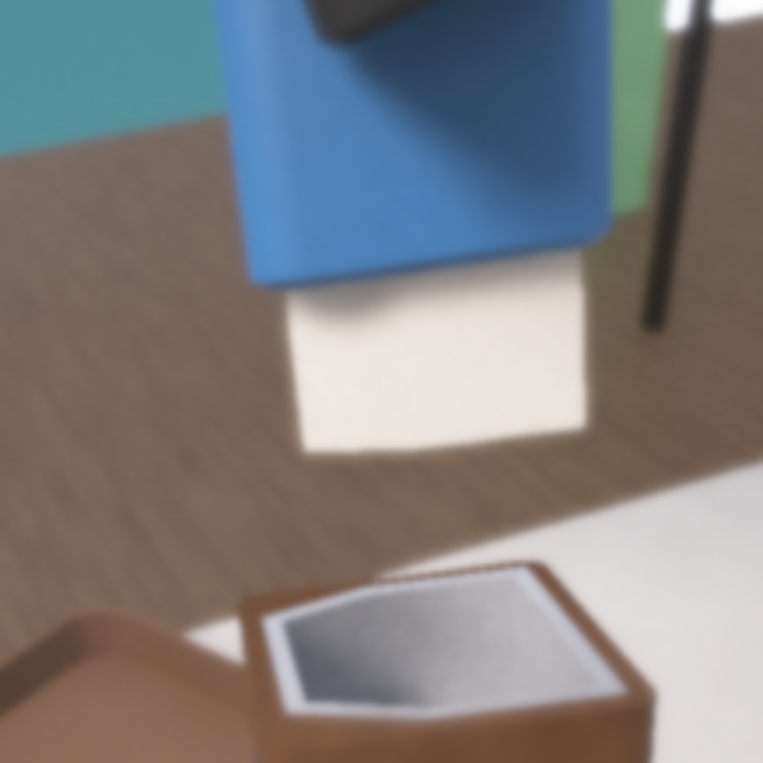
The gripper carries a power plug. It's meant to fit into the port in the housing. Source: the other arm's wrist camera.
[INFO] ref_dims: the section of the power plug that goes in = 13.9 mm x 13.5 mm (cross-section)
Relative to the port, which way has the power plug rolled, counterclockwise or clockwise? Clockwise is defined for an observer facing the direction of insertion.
Clockwise

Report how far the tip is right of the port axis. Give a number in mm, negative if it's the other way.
+1

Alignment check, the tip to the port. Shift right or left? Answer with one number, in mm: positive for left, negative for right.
+1

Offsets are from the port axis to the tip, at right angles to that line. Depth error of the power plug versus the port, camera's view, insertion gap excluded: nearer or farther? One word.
farther

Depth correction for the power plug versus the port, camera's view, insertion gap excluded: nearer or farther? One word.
nearer

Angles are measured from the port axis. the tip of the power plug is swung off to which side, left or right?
right

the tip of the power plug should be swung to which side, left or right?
left

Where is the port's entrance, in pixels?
(422, 642)

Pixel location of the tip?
(431, 413)

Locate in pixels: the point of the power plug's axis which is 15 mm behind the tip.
(408, 109)

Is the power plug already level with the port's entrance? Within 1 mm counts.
No

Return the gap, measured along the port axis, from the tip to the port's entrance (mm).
10 mm

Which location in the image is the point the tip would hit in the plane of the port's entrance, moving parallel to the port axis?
(436, 582)
